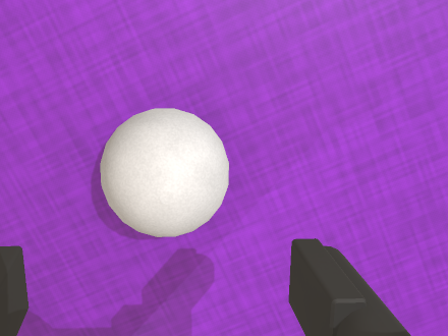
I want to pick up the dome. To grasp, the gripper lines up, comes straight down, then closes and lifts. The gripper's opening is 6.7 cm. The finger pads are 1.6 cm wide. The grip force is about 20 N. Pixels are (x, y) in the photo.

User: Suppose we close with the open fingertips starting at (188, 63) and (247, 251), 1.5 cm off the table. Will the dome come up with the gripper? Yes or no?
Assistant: No
